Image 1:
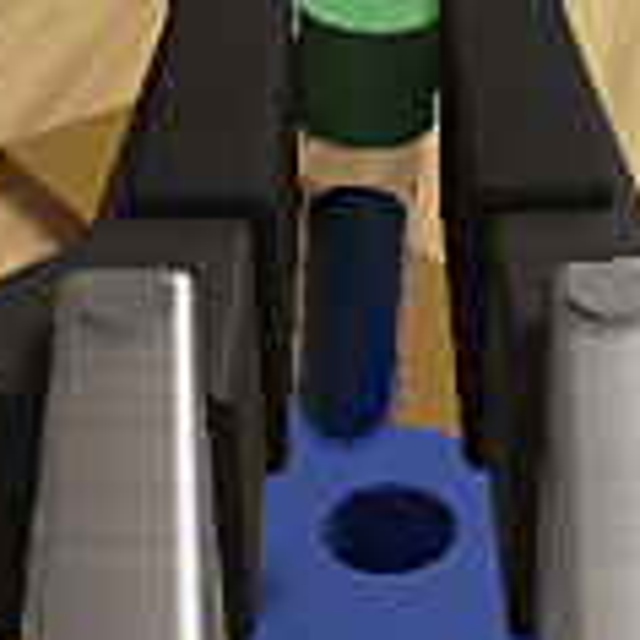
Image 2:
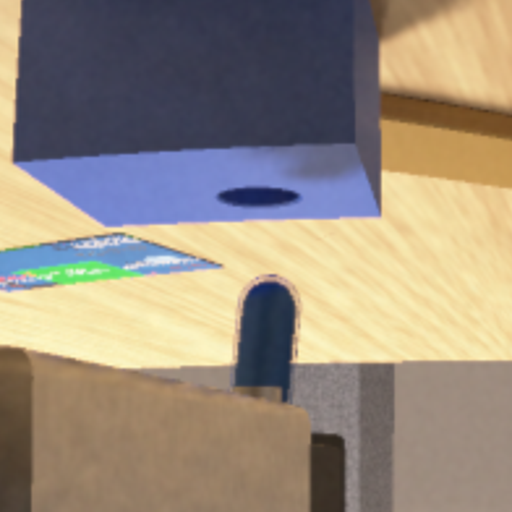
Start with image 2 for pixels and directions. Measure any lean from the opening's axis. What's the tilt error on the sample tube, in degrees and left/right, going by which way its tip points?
5.0° right
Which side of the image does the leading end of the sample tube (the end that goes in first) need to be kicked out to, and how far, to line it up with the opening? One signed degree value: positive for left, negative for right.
5.0°
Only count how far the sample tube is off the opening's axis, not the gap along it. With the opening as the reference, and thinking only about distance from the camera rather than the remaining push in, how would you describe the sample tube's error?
Closer to the camera than the target
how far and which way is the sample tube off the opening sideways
1.9 mm right
